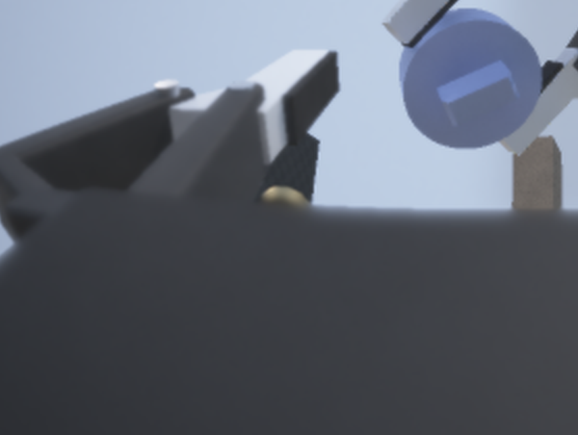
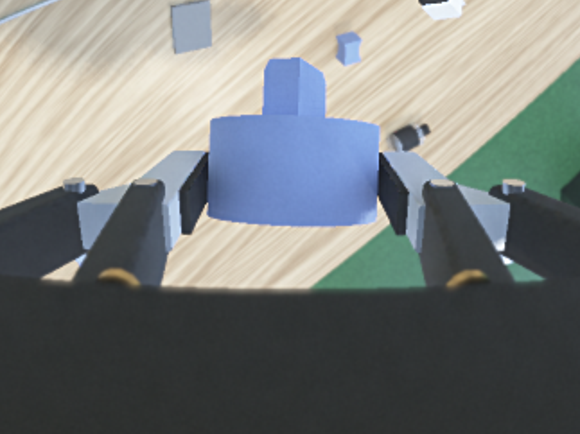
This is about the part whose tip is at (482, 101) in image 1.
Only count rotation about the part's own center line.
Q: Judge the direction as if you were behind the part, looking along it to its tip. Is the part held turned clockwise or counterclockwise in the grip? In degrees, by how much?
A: 19.9° counterclockwise
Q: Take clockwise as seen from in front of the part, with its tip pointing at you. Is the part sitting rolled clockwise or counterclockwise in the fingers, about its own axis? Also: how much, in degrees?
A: 19.9° clockwise
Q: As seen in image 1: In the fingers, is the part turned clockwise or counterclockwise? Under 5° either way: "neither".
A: clockwise
